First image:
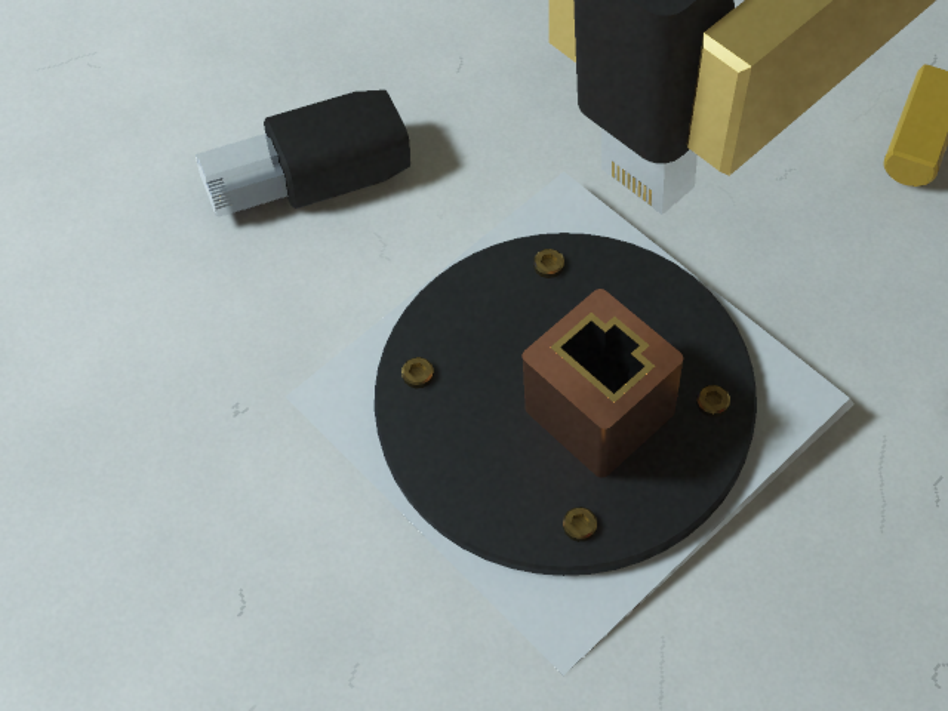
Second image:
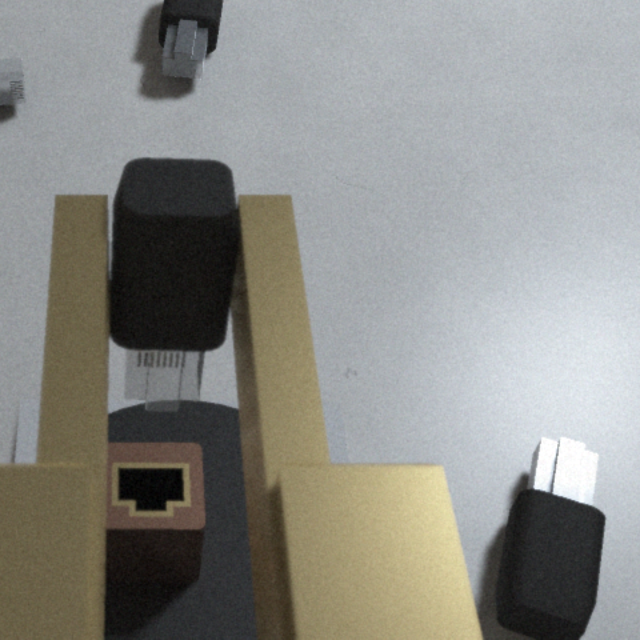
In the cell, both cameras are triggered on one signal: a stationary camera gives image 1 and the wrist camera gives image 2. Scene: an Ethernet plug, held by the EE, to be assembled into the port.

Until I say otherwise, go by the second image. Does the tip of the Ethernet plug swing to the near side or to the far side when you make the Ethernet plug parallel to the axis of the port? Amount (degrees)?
1 deg to the far side
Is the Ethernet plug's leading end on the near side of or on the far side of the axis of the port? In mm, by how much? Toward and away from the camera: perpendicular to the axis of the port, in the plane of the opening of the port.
8 mm to the near side
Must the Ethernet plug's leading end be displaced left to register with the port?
Yes
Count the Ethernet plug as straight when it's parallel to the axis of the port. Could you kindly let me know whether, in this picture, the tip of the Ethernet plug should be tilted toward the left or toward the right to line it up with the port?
The tip should be tilted toward the right.
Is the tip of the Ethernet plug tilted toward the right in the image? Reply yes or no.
no
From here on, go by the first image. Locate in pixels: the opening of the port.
(602, 356)
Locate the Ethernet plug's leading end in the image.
(647, 179)
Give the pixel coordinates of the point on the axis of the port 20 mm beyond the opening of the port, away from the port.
(605, 292)
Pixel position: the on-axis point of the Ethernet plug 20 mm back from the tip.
(650, 83)
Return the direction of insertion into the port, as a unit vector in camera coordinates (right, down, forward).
[0.06, 0.49, 0.87]
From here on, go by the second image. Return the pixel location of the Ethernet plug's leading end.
(161, 385)
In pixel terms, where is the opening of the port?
(150, 484)
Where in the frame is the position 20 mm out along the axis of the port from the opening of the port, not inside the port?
(153, 419)
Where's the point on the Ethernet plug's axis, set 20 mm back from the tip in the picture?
(169, 295)
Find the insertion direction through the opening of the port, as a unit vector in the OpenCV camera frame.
[-0.01, 0.70, 0.71]
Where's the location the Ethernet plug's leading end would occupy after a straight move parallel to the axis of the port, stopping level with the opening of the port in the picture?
(154, 522)
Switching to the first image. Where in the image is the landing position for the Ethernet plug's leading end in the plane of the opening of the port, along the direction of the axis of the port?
(634, 324)
